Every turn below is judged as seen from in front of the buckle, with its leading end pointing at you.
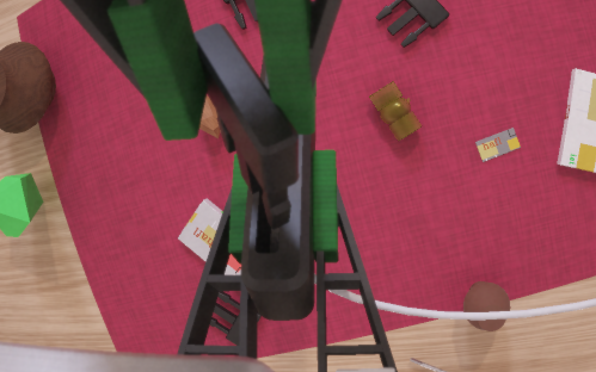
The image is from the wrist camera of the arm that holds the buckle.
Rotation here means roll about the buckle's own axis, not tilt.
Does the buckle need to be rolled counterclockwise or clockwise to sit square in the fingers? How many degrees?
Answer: Counterclockwise, 31°
